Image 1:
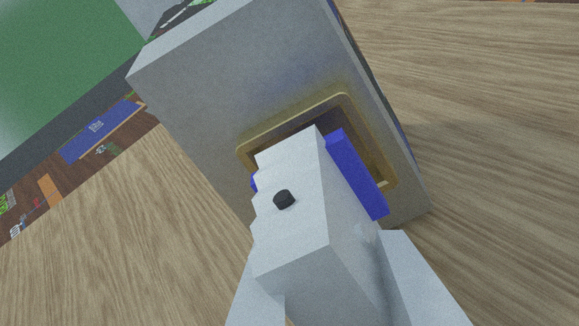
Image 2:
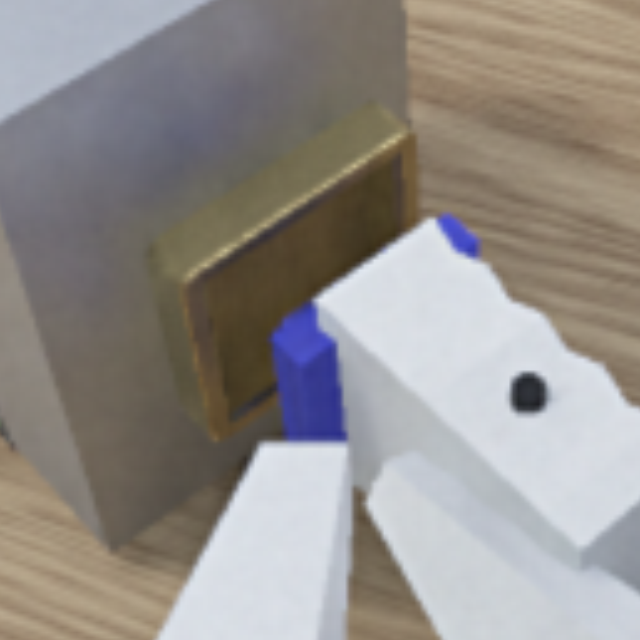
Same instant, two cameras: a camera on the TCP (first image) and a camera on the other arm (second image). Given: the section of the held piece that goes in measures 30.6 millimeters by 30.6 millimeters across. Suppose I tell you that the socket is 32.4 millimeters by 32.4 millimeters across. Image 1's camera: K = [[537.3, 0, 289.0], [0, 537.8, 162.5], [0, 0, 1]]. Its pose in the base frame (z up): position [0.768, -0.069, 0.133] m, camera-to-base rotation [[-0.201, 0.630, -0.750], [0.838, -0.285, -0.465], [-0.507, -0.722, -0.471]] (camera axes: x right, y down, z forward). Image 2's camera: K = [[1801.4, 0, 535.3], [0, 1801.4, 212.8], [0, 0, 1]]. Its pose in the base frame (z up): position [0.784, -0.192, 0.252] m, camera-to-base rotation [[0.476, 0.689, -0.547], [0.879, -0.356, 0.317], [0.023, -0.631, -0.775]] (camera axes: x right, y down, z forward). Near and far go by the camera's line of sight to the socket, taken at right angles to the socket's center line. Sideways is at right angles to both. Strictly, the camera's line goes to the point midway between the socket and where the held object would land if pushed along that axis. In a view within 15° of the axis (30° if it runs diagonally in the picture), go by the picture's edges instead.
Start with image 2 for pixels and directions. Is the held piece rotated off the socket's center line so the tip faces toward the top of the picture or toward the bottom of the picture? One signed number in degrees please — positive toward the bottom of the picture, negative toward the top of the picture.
0
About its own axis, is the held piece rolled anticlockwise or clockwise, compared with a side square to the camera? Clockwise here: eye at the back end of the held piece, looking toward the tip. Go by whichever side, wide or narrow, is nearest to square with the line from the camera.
Clockwise
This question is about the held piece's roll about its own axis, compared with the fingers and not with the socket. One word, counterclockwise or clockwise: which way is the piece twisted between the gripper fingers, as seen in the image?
counterclockwise
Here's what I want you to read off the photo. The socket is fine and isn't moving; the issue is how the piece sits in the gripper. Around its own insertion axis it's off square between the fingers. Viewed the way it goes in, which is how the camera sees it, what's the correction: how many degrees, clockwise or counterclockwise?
31 degrees clockwise
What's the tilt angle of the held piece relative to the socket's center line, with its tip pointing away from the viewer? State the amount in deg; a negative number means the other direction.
0
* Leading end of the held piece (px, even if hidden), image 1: [319, 179]
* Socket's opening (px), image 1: [318, 168]
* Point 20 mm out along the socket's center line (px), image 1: [323, 205]
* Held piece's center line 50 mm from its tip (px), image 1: [333, 299]
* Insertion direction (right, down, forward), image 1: [-0.02, -0.54, 0.84]
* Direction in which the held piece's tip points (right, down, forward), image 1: [-0.02, -0.54, 0.84]
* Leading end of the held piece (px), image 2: [345, 319]
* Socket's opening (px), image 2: [314, 291]
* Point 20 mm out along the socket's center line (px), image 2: [405, 377]
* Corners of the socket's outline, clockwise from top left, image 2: [209, 284], [396, 159], [404, 297], [235, 418]
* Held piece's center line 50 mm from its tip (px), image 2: [594, 554]
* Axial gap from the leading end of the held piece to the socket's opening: 7.2 mm
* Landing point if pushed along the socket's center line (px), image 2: [313, 288]
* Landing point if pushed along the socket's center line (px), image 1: [317, 166]
